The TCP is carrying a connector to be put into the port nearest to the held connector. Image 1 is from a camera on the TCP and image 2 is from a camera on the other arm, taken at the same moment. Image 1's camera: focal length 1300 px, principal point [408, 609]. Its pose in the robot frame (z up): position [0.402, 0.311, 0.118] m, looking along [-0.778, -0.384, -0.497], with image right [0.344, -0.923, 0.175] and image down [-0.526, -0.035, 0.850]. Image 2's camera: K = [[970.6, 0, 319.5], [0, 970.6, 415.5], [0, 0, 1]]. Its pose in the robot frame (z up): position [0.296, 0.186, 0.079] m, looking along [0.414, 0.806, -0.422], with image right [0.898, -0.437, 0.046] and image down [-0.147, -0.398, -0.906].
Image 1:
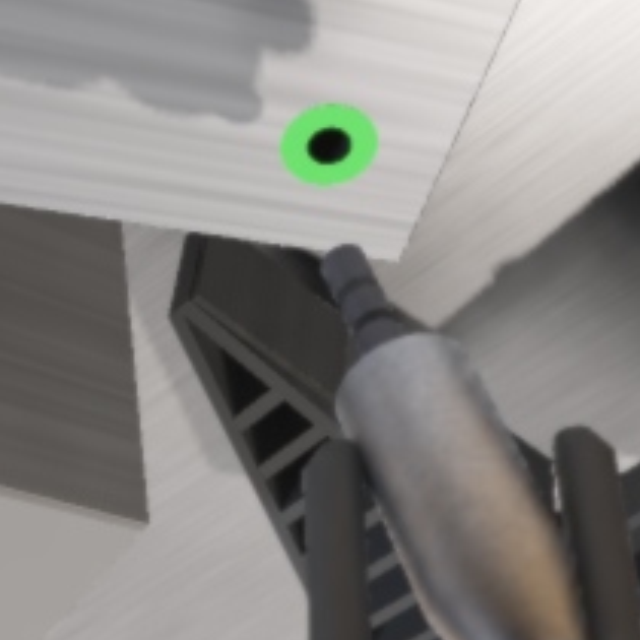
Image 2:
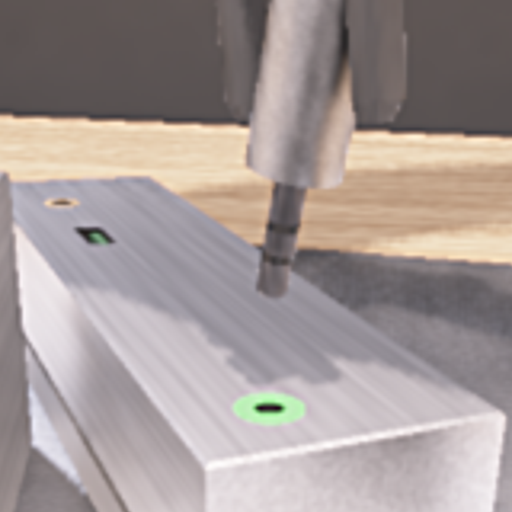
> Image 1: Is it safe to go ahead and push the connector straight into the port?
Not yet. Tilt the connector's tail end 10° left, pivoting on its tip. Shift the connector 1 mm right and 1 mm to the far side. Then guide it straight in.
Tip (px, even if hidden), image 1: [340, 257]
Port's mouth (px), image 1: [329, 145]
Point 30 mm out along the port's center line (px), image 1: [391, 435]
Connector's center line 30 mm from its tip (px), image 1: [489, 564]
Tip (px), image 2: [270, 295]
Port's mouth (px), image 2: [269, 408]
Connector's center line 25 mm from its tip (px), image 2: [314, 60]
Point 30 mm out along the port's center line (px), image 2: [276, 138]
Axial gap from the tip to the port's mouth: 13 mm
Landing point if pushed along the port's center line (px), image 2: [267, 404]
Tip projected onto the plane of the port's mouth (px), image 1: [316, 141]
